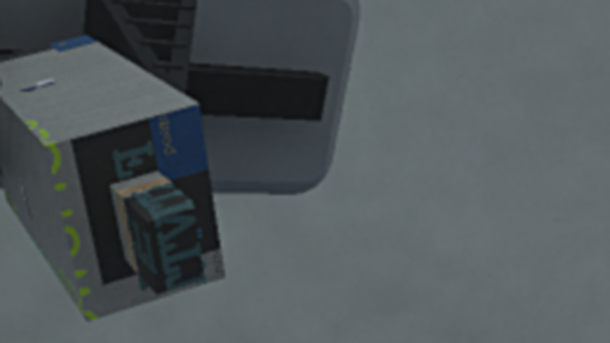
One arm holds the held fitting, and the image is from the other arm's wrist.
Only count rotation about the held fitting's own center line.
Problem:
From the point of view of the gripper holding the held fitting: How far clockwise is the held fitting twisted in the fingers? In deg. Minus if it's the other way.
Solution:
+18
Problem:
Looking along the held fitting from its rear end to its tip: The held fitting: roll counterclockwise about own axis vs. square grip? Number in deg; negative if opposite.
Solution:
-18
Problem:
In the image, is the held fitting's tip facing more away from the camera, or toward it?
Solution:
Toward
